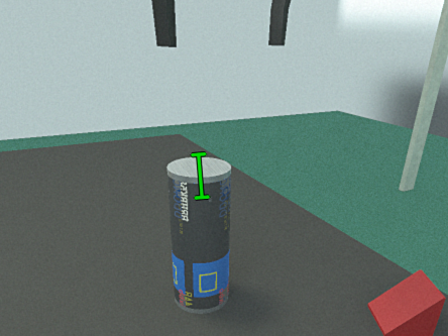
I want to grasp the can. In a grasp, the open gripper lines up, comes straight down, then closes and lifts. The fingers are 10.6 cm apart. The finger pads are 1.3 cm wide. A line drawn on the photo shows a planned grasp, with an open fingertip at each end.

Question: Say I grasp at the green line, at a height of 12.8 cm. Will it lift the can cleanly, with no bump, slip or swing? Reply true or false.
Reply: true
